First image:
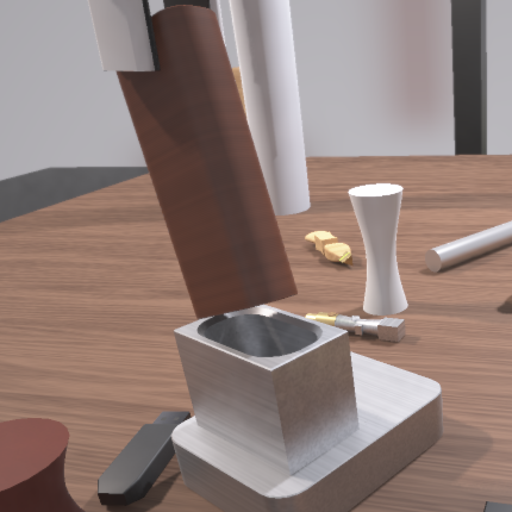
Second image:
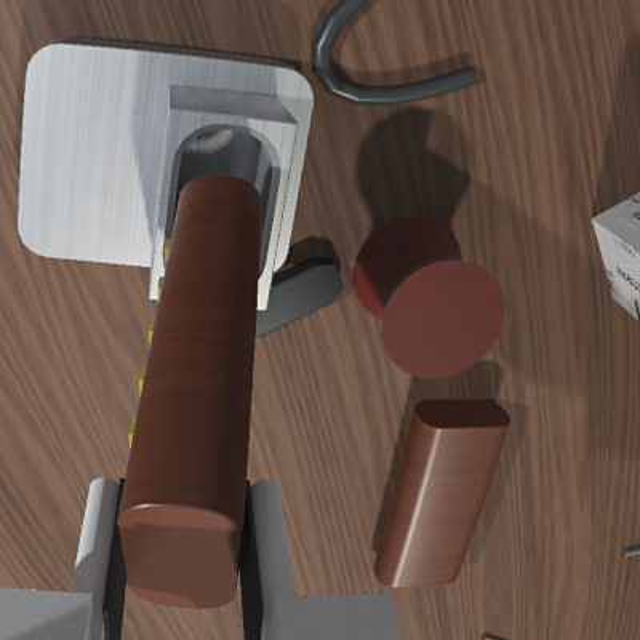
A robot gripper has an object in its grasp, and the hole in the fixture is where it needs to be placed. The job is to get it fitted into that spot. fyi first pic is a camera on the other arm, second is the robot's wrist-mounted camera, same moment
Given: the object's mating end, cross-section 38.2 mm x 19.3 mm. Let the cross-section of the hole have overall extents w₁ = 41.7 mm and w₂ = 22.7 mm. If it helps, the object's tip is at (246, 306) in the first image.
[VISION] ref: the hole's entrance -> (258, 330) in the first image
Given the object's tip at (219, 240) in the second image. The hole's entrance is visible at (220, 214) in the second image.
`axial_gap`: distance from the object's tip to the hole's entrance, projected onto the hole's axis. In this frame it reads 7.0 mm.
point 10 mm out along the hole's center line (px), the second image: (223, 228)
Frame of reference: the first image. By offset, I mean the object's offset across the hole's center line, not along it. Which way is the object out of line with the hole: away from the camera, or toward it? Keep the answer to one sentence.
It is out of line away from the camera.
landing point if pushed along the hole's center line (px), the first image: (250, 326)
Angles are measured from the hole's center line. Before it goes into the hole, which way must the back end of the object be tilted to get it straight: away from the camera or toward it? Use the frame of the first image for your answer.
The back end must be tilted 19° toward the camera.
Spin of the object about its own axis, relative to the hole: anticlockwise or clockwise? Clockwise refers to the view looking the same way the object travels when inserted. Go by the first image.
anticlockwise
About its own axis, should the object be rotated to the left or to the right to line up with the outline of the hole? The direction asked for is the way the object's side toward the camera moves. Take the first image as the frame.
left
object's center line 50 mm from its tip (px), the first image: (197, 149)
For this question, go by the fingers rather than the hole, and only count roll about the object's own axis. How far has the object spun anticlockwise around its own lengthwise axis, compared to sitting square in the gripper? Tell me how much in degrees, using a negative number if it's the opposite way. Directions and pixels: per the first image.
1
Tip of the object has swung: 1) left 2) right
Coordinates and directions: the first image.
2
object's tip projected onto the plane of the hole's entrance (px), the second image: (217, 231)
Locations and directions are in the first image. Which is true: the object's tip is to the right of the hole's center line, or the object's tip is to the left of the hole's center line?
left
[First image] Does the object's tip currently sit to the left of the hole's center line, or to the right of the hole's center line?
left
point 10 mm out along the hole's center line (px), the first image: (253, 301)
